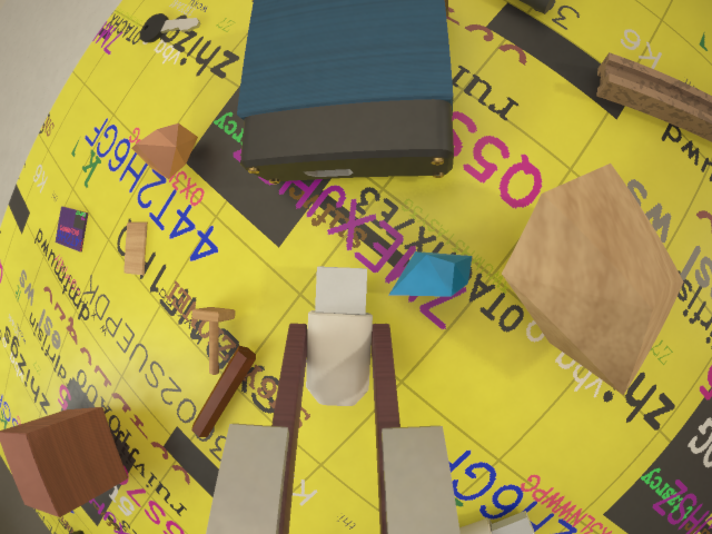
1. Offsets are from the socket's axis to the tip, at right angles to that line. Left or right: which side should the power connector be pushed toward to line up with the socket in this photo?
left

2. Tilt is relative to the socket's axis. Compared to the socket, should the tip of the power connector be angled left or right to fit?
Left.

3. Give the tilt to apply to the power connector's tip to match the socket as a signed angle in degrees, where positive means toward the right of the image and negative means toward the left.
-2°

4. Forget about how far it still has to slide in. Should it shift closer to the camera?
No
